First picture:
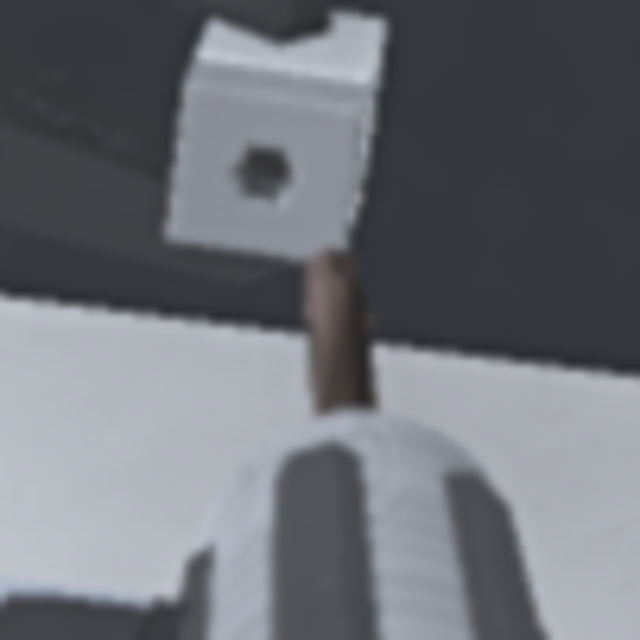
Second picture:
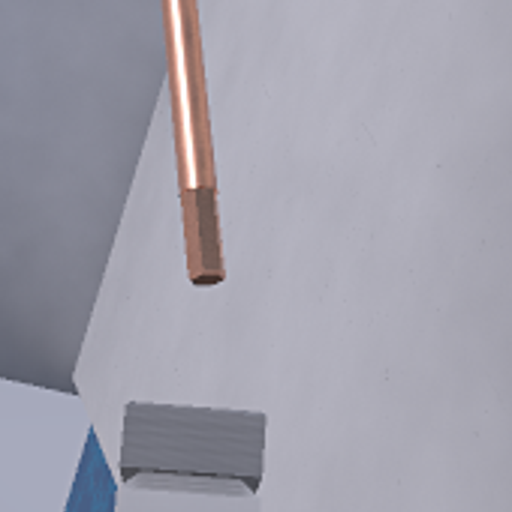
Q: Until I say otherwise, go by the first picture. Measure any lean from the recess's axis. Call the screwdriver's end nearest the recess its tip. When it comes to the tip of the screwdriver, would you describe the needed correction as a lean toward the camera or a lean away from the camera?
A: Toward

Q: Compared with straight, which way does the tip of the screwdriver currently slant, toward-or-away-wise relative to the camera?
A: Away from the camera

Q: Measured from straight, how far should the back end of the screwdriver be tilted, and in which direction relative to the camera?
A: 10°, away from the camera

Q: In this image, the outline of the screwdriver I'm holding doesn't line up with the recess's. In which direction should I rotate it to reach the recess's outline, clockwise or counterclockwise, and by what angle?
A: Counterclockwise, 14°.

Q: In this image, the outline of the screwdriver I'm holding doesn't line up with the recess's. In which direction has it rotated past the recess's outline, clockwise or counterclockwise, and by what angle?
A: Clockwise, 14°.

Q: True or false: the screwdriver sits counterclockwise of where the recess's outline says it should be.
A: False.

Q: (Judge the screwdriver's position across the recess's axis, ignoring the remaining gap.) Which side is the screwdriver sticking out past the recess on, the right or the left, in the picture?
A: right

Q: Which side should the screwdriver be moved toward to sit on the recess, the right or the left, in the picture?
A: left

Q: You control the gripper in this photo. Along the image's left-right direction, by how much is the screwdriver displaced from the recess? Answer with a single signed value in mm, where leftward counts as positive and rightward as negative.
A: -6.7 mm

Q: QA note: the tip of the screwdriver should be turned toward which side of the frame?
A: Right
